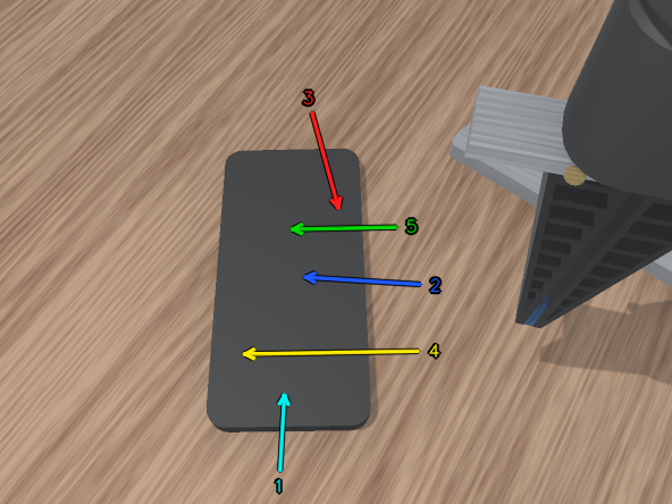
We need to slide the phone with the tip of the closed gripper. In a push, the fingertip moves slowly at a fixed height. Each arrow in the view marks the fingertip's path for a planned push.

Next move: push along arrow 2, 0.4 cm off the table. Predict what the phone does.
It slides along with almost no turn.
